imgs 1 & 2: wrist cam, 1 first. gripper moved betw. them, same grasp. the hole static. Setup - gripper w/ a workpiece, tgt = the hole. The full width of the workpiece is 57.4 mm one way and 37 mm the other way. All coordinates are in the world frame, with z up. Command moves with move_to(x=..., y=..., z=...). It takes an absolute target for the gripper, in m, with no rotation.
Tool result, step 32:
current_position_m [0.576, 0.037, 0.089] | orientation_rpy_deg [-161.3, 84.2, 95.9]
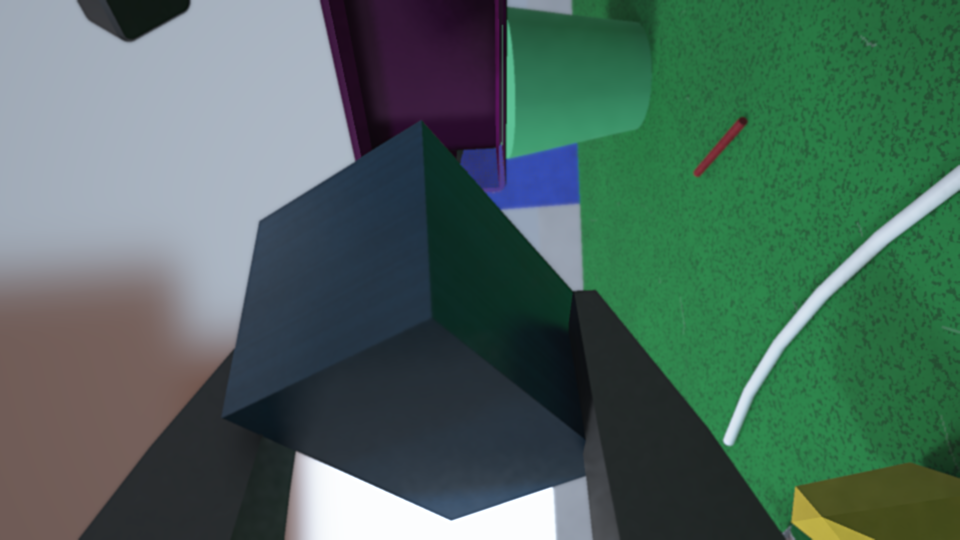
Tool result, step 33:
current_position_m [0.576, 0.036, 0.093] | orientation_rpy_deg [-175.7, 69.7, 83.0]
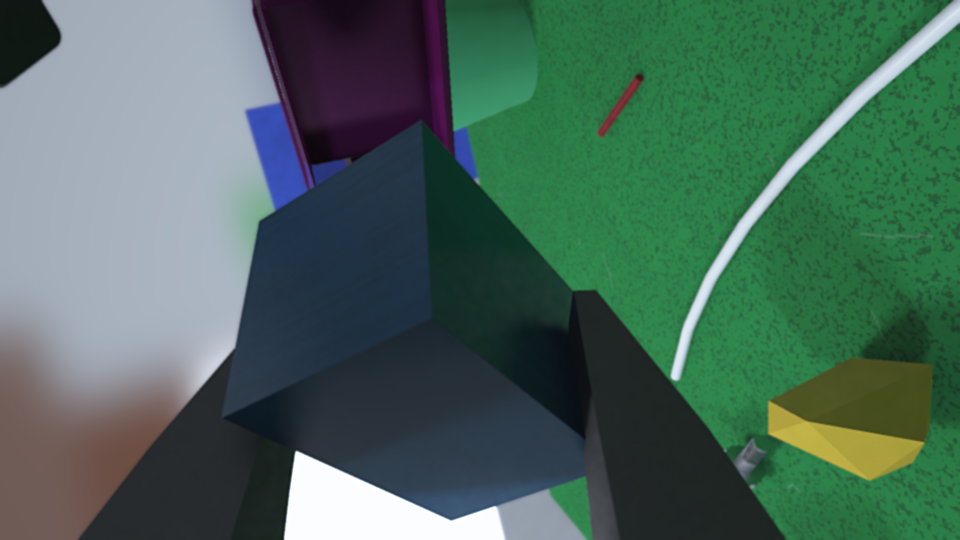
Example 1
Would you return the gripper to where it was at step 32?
move_to(x=0.576, y=0.037, z=0.089)
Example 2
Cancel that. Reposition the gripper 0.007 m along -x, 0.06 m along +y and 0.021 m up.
move_to(x=0.569, y=0.096, z=0.114)
